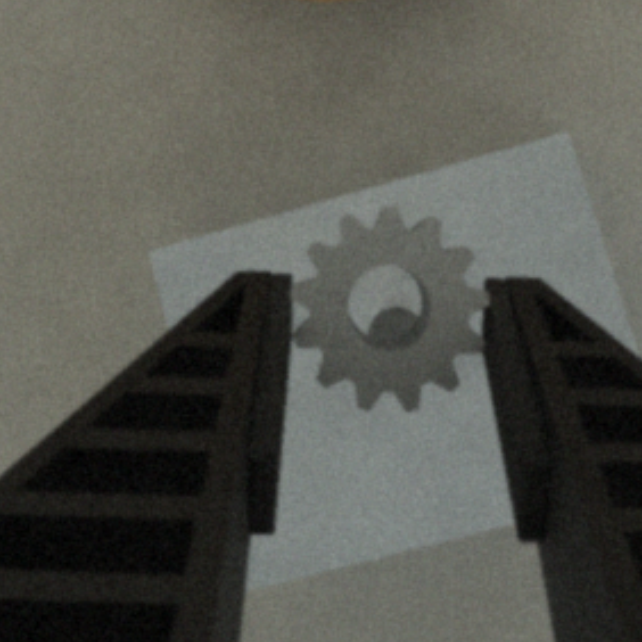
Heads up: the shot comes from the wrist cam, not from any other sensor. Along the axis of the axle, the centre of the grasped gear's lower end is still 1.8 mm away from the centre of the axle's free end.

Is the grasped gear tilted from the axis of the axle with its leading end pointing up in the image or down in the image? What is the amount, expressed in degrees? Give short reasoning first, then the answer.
Leading end at [384, 301]
10 mm back along its center line: [387, 305]
If it were straight, that would be at [376, 311]
The difference has a component of 6.7 px up in the image
At about 9.07 px/mm, that's 6.7 / 9.07 = 0.7 mm
Its back end leans asin(0.7 / 10) = 4° that way, so its leading end points down in the image
Final answer: Down, 4°
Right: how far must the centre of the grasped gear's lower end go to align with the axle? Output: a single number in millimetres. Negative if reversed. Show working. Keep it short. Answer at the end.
Leading end at [384, 301], axle at [397, 337]
Gap along the axis ≈ 1.8 mm
Pushed straight on, it lands at [385, 299]
Its miss has a component of 11.1 px left
Scale that way ≈ 8.1 px/mm
Offset = 11.1 / 8.1 = 1.4 mm
Final answer: +1.4
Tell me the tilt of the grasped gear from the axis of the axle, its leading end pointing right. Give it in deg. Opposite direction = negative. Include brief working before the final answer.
Leading end at [384, 301]
10 mm back along its center line: [387, 305]
If it were straight, that would be at [376, 311]
The difference has a component of 11.2 px right
At about 8.79 px/mm, that's 11.2 / 8.79 = 1.3 mm
Its back end leans asin(1.3 / 10) = 7° that way, so its leading end points left
Final answer: -7
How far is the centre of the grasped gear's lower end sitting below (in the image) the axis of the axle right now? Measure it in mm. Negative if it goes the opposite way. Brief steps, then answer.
Leading end at [384, 301], axle at [397, 337]
Gap along the axis ≈ 1.8 mm
Pushed straight on, it lands at [385, 299]
Its miss has a component of 37.7 px up in the image
Scale that way ≈ 8.36 px/mm
Offset = 37.7 / 8.36 = 4.5 mm
Final answer: -4.5
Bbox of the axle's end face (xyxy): [367, 307, 426, 367]
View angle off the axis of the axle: 10°
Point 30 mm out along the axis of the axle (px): [372, 384]
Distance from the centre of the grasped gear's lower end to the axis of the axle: 4.7 mm
